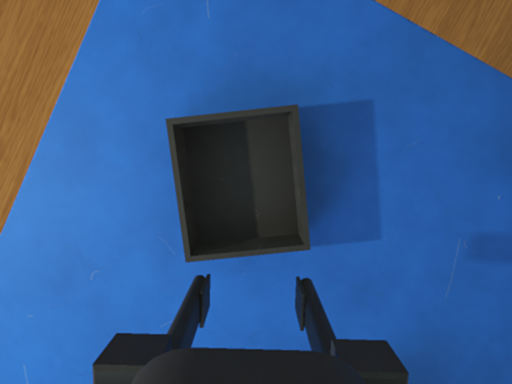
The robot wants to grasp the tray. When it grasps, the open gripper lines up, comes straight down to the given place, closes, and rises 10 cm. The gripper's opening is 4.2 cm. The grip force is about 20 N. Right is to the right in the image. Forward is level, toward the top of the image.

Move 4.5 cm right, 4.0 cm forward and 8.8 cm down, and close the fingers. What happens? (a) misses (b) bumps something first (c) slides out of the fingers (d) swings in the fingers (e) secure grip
e

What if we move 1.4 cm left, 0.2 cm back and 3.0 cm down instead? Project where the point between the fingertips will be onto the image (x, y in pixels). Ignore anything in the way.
[229, 271]

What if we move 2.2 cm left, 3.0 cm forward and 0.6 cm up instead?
[204, 235]
